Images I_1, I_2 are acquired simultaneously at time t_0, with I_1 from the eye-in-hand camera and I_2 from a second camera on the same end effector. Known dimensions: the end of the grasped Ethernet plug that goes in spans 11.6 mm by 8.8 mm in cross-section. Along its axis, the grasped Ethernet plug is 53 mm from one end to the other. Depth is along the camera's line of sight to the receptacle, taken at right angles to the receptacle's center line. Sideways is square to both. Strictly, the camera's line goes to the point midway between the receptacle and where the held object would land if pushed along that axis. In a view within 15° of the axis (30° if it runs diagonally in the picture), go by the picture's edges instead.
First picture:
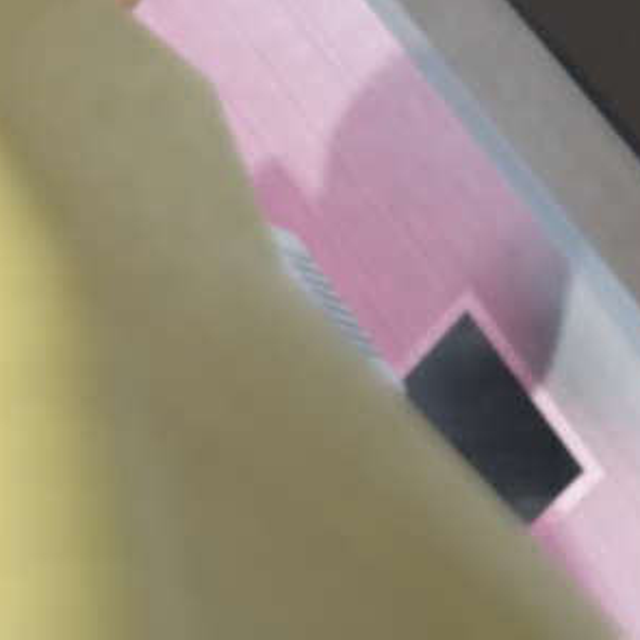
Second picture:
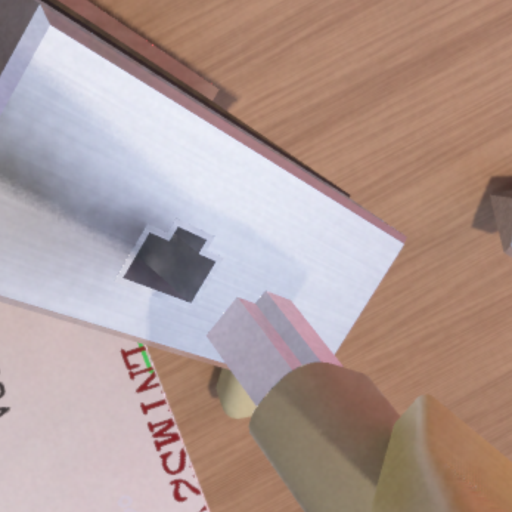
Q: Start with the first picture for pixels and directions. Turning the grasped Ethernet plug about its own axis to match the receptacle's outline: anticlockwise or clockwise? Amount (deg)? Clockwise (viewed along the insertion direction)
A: Clockwise, 1 deg
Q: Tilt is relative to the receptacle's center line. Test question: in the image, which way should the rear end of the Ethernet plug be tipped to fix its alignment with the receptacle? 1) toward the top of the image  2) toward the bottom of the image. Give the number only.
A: 2
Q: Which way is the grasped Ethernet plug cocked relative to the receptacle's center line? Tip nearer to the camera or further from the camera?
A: Further
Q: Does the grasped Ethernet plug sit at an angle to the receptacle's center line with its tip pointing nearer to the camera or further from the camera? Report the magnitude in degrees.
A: Further, 8 deg
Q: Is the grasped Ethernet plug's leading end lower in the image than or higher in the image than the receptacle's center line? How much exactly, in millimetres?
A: Higher, 4 mm
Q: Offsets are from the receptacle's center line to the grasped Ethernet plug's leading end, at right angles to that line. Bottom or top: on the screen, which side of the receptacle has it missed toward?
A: top
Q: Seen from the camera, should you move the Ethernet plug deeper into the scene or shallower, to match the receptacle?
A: Shallower
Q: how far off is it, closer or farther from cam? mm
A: farther, 3 mm
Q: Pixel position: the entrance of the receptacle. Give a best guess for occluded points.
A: (488, 426)
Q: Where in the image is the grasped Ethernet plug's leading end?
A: (310, 349)
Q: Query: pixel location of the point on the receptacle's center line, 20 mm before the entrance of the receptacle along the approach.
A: (269, 426)
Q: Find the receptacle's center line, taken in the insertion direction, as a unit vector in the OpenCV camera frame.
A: [0.70, 0.16, 0.69]
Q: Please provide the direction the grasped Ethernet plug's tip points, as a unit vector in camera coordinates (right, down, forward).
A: [0.59, 0.31, 0.74]
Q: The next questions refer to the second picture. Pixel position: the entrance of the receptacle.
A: (171, 269)
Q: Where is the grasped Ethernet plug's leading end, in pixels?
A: (252, 325)
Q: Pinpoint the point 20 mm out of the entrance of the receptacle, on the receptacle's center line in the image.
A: (260, 345)
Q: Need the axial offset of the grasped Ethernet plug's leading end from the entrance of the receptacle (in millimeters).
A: 12 mm
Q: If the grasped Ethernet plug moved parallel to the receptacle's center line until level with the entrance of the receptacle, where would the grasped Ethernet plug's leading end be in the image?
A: (200, 281)
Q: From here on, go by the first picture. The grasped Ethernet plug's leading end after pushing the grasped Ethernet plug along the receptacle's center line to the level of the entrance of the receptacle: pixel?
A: (437, 354)
